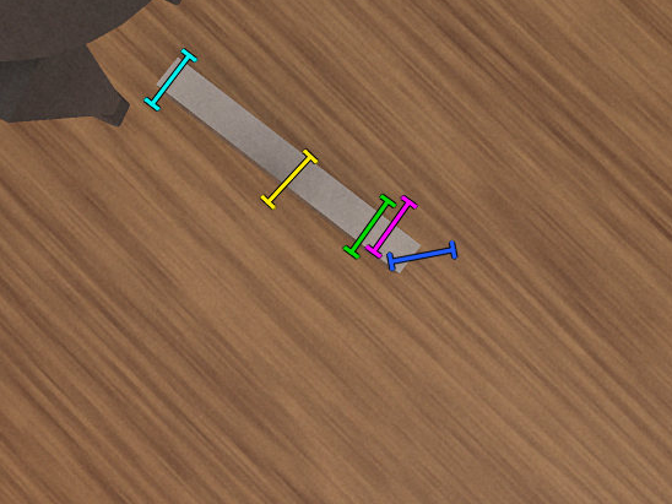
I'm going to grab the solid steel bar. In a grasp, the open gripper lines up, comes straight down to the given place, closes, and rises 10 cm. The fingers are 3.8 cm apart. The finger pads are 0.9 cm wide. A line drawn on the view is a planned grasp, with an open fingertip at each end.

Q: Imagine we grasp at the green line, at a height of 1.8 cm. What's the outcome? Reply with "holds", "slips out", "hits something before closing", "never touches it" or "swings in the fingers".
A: swings in the fingers
